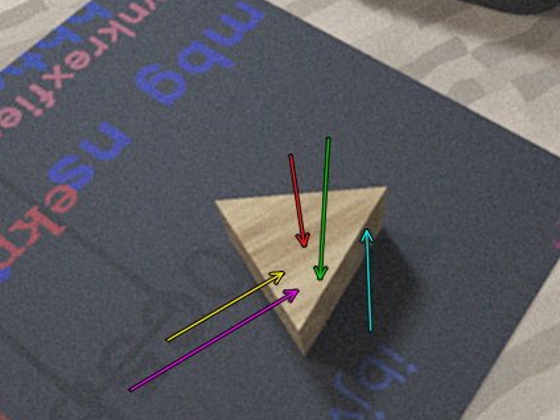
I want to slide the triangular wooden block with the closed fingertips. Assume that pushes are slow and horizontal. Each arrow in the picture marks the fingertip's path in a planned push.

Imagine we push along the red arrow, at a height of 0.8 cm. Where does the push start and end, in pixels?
From (290, 155) to (304, 245)

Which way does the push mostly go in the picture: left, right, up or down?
down

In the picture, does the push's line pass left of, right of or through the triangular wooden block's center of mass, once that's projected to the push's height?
Through it

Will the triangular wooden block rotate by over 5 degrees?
No.
